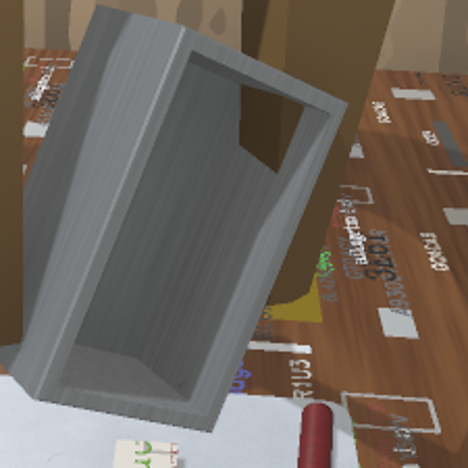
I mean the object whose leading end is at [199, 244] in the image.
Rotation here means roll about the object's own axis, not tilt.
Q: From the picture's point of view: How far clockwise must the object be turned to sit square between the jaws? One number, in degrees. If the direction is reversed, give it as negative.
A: -22
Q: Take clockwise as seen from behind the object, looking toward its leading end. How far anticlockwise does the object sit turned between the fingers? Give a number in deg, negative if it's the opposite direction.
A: +22
